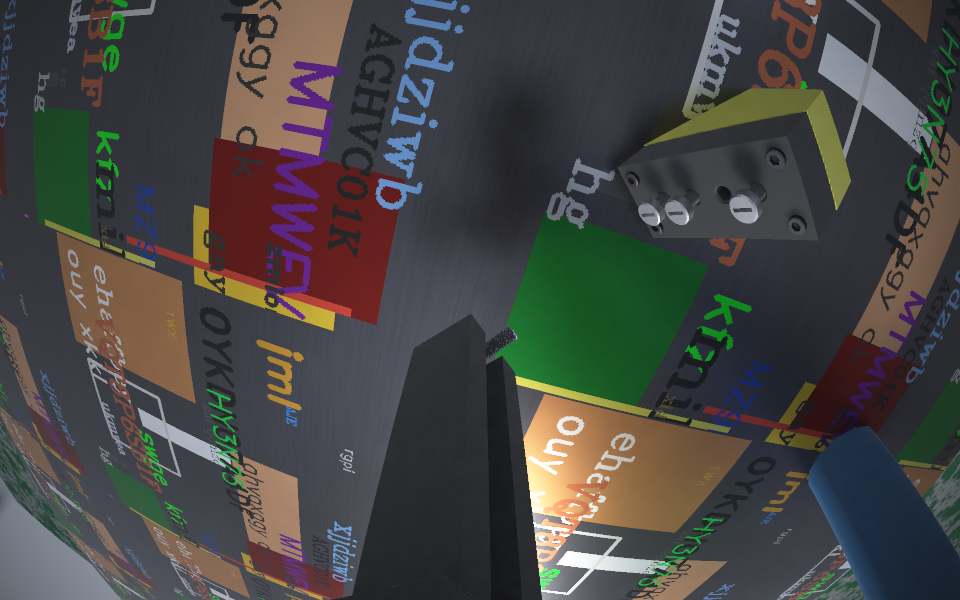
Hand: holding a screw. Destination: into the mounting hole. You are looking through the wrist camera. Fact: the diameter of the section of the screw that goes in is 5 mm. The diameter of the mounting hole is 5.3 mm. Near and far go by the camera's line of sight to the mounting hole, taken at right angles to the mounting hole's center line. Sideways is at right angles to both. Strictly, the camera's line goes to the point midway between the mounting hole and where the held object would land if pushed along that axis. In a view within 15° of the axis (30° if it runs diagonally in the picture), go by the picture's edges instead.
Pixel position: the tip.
(513, 332)

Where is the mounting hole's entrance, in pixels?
(723, 194)

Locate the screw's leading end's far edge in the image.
(512, 333)

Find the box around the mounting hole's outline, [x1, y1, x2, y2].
[715, 187, 730, 201]

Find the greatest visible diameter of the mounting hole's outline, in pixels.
17 px

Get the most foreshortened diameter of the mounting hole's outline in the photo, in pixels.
12 px

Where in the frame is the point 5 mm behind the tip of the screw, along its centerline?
(499, 341)

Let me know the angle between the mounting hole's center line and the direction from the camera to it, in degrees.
44°

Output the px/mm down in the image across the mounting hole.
3.2

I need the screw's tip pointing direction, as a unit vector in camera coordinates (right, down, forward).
[0.83, -0.54, 0.14]

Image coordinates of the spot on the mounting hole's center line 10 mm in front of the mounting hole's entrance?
(707, 210)

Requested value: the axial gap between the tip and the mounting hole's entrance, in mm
72.5 mm

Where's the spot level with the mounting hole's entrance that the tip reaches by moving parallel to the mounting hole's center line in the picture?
(658, 202)

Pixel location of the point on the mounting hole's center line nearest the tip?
(567, 351)

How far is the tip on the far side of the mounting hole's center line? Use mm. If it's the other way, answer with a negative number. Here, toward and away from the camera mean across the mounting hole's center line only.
26.8

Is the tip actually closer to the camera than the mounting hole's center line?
no

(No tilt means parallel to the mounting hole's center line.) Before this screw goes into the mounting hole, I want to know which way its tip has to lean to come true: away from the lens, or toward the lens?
Away from the lens

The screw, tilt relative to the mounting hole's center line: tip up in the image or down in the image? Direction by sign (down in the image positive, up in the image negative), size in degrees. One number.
7

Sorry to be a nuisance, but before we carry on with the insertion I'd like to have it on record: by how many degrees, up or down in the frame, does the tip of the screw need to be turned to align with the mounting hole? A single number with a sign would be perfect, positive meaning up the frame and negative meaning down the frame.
+7°
